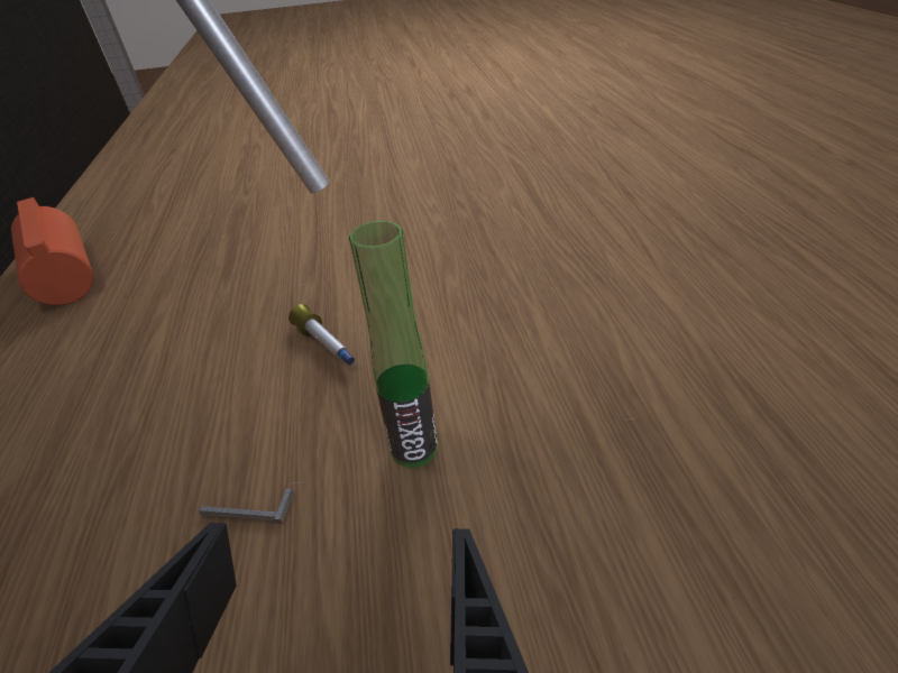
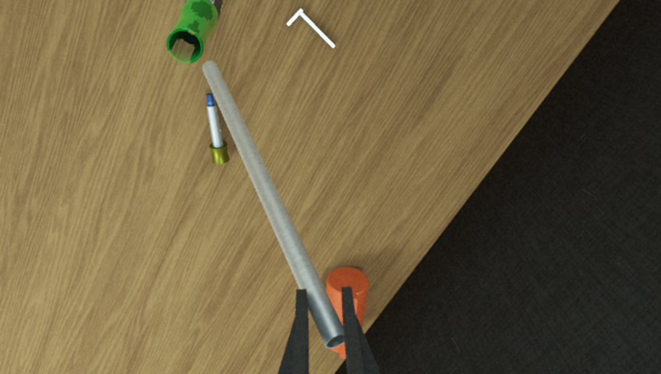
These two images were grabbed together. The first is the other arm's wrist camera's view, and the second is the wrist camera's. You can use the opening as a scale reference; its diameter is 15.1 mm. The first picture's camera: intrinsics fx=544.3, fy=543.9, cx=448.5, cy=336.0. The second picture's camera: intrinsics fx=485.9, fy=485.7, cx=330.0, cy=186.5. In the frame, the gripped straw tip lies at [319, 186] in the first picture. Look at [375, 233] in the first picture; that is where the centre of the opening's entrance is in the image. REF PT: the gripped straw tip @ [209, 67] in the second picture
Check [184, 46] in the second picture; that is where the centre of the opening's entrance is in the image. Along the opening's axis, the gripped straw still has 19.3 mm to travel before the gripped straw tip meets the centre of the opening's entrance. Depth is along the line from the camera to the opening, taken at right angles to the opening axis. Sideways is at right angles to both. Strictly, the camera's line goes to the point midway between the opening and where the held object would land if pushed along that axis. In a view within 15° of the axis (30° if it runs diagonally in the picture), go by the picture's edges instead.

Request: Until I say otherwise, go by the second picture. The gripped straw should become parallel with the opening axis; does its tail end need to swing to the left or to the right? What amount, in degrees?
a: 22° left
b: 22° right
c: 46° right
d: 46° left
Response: a

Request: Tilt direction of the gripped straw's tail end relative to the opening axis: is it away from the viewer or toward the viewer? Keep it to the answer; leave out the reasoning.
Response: Away

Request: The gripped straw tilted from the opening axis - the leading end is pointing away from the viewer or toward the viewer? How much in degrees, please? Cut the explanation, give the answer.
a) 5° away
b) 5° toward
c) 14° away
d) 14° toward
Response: b
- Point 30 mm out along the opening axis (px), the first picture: [359, 142]
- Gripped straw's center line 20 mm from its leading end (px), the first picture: [278, 125]
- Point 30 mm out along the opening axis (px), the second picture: [175, 64]
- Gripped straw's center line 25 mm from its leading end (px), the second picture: [223, 97]
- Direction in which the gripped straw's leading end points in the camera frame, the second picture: [-0.40, -0.67, 0.63]
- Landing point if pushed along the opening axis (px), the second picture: [213, 55]
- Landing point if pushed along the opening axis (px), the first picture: [333, 242]

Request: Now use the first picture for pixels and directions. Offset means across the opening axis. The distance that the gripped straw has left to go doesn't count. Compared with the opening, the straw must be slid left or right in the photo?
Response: Right

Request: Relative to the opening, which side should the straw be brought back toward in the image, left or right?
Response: Right
